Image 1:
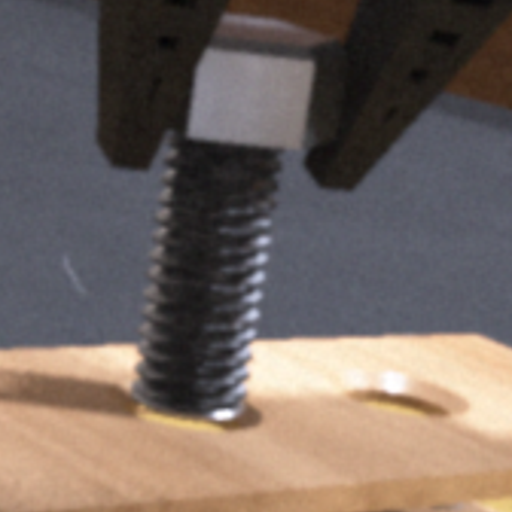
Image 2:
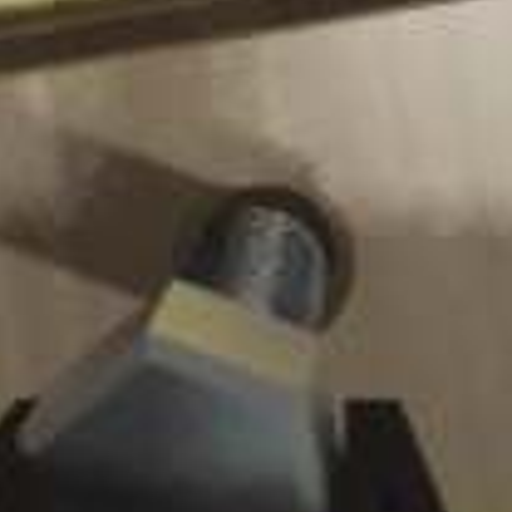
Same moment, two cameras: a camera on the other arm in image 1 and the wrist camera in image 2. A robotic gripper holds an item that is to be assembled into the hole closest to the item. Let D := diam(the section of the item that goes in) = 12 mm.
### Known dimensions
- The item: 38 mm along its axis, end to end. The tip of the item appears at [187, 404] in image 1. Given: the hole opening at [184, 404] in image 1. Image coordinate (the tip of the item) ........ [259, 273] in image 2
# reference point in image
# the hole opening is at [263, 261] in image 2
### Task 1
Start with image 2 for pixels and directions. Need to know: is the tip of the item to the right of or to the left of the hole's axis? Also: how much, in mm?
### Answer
0.0 mm

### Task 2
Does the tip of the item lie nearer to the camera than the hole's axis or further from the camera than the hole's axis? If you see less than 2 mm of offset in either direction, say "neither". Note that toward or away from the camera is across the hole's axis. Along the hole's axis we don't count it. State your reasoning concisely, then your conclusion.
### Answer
Image 2: tip at [259, 273], hole at [263, 261]
Image 1: tip at [187, 404], hole at [184, 404]
Let g be the gap along the axis, d the offset away from image 2's camera, and s the offset to the right in image 2
s ≈ 0.0 mm
In image 2 it looks 1.0 mm out along the axis: 0.37 g + 0.93 d = 1.0
In image 1 it looks 0.1 mm out along the axis: 0.96 g - 0.26 d + 0.07 s = 0.1
Solving: g = 0.4 mm, d = 0.9 mm
Answer: neither

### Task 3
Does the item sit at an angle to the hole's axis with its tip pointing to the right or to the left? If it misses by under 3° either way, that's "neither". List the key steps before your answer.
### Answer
Tip at [259, 273]
30 mm back along its center line: [195, 446]
If it were straight, that would be at [210, 446]
The difference has a component of 14.5 px to the left
At about 14.83 px/mm, that's 14.5 / 14.83 = 1.0 mm
Its back end leans asin(1.0 / 30) = 2° that way, so its tip points to the right
Answer: neither
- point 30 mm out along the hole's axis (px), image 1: [237, 112]
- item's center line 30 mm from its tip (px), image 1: [230, 109]
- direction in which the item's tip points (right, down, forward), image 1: [-0.14, 0.95, 0.28]
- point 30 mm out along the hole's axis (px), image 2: [215, 430]
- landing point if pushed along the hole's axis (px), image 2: [260, 272]
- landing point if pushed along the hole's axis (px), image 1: [186, 407]

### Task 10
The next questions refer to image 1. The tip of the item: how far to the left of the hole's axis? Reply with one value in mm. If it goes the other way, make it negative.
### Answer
-0.2

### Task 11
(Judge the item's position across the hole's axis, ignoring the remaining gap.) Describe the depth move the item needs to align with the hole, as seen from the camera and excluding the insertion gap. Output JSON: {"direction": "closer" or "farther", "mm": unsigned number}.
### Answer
{"direction": "farther", "mm": 1.0}

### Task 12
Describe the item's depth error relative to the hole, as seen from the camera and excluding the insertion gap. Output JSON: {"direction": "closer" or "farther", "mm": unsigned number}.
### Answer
{"direction": "closer", "mm": 1.0}

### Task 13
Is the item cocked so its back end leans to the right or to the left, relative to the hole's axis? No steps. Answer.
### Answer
left

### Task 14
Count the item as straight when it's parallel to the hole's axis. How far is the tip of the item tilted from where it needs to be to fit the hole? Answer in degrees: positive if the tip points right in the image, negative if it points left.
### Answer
+2°
